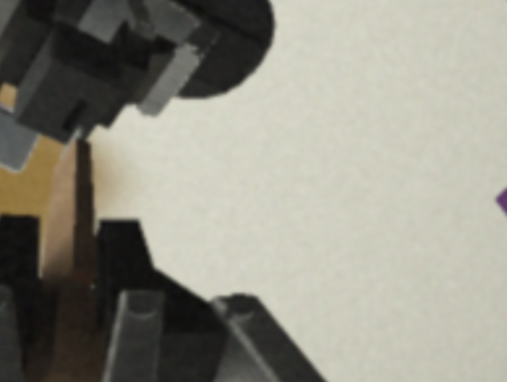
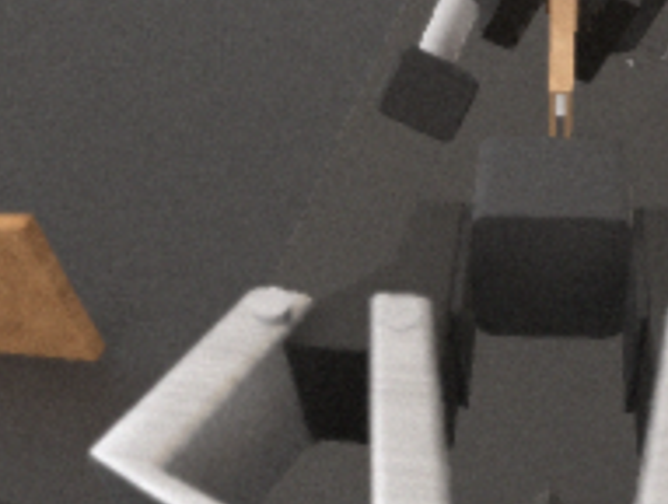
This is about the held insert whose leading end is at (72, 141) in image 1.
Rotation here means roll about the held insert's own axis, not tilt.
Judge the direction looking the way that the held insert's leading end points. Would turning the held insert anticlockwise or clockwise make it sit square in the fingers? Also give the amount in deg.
26 degrees anticlockwise
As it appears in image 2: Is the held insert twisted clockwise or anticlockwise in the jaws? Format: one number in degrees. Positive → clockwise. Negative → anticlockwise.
-26
